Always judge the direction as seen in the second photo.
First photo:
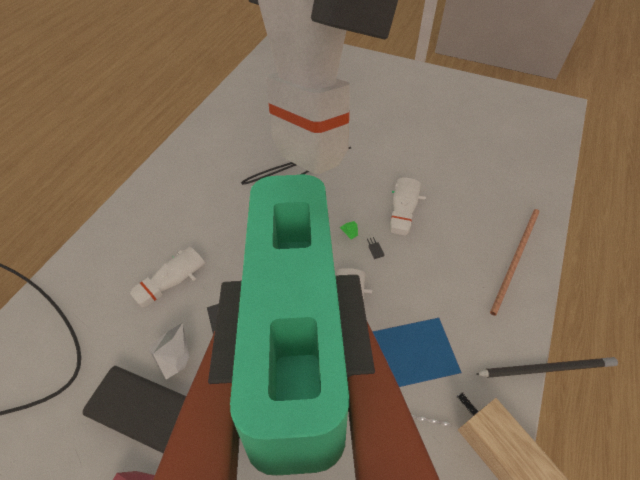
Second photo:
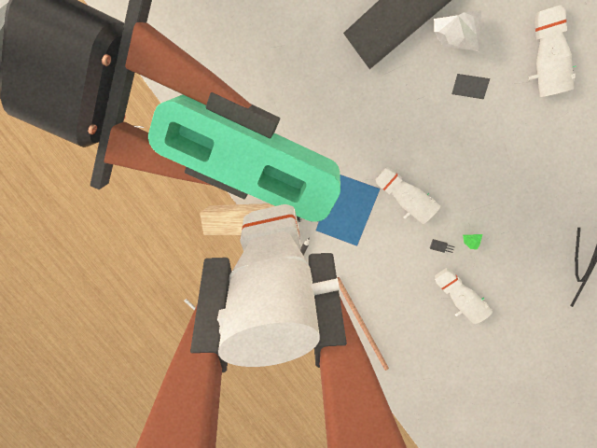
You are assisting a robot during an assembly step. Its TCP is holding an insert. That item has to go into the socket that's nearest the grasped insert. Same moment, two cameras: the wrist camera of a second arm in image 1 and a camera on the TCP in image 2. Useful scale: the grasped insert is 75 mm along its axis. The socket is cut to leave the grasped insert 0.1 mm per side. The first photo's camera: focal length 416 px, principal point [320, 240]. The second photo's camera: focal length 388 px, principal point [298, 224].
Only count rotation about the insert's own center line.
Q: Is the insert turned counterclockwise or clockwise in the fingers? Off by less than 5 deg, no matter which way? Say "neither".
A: Counterclockwise
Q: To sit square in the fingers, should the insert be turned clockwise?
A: Yes
